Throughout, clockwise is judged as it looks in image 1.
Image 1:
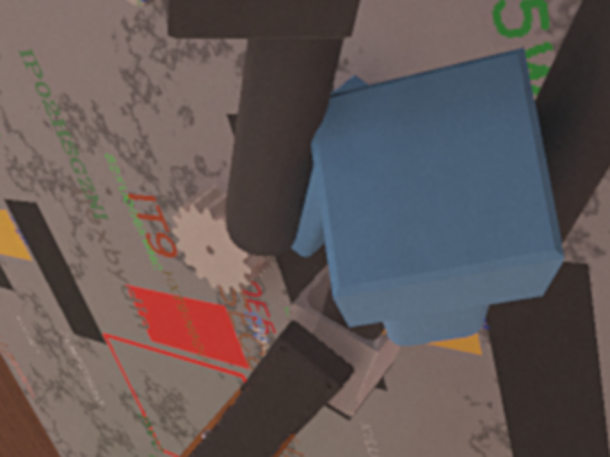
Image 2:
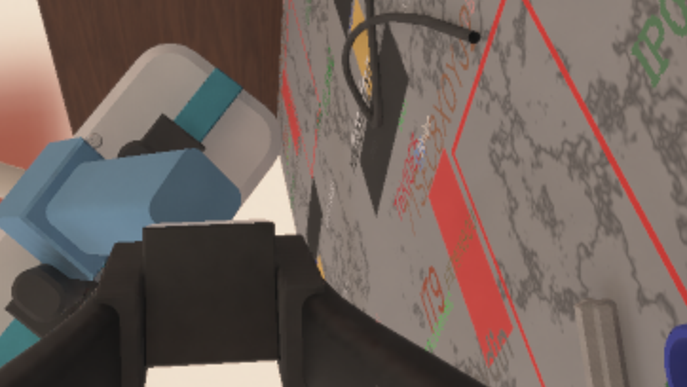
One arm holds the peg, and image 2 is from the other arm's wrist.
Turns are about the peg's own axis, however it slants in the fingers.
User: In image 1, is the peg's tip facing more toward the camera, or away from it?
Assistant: Away
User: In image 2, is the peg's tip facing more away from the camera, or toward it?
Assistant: Toward
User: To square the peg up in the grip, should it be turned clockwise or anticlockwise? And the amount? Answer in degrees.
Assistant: 5° clockwise
